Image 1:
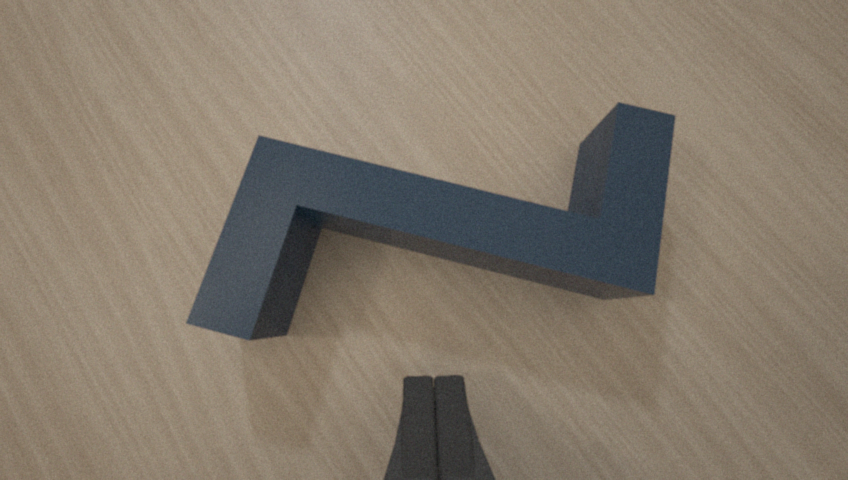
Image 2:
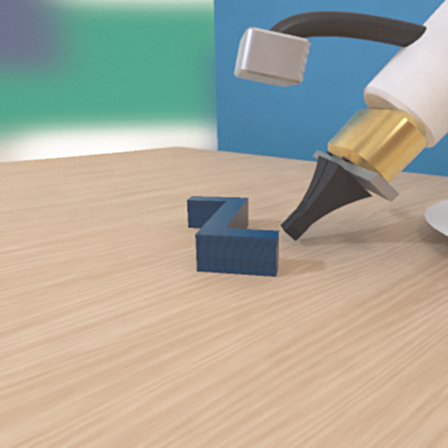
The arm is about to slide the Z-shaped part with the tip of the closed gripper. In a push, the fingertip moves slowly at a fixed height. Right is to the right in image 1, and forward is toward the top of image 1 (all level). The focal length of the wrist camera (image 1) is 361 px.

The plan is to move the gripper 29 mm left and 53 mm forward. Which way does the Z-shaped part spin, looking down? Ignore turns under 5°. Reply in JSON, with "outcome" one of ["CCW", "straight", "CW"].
{"outcome": "CW"}

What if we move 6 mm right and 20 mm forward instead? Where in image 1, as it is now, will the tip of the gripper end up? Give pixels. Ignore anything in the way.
(453, 307)

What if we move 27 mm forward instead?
(432, 284)
